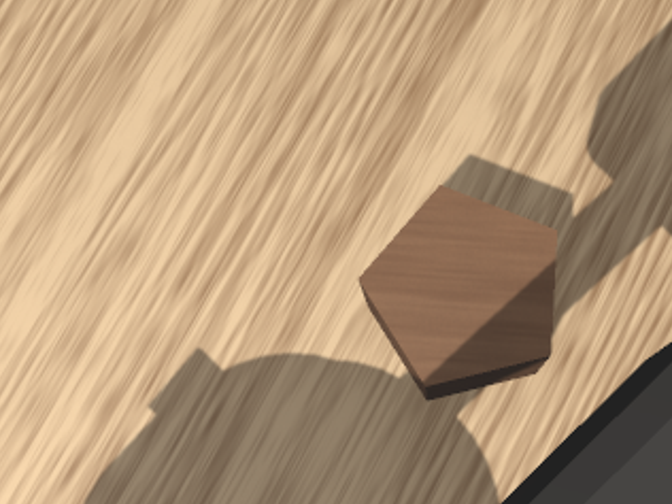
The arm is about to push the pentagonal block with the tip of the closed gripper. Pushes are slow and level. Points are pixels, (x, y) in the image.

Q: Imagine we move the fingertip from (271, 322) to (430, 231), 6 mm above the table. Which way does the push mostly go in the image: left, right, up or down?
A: right

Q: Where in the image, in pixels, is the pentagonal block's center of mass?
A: (464, 301)

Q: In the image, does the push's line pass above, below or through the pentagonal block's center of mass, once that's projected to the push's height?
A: Above it

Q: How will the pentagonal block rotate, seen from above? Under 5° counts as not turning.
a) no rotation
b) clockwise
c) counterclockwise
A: b
